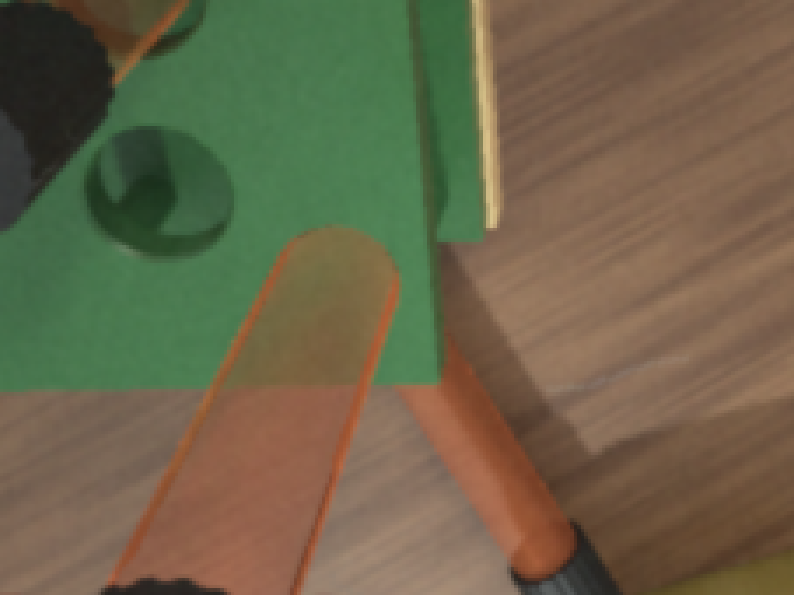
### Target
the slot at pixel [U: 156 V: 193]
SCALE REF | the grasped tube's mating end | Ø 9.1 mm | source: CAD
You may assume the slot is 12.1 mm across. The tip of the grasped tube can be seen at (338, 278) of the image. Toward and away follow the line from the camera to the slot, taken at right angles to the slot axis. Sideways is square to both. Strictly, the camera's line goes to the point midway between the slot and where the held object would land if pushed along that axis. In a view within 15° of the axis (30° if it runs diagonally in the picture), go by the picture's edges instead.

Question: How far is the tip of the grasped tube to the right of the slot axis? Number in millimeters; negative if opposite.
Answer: 15.2
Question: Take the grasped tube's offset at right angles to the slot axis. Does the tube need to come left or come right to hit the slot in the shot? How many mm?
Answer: Left, 15.2 mm
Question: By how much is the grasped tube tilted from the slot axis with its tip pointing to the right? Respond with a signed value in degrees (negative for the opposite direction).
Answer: 0
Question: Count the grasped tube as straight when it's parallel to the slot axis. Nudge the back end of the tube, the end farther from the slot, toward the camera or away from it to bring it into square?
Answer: Away from it
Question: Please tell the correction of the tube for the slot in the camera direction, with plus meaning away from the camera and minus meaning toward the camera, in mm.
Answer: +12.4 mm
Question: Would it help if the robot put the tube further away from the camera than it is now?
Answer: Yes
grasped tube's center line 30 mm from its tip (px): (235, 520)
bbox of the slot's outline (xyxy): [82, 128, 229, 257]
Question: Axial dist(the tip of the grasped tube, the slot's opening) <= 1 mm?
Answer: no
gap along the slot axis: 18.0 mm
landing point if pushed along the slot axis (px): (389, 166)
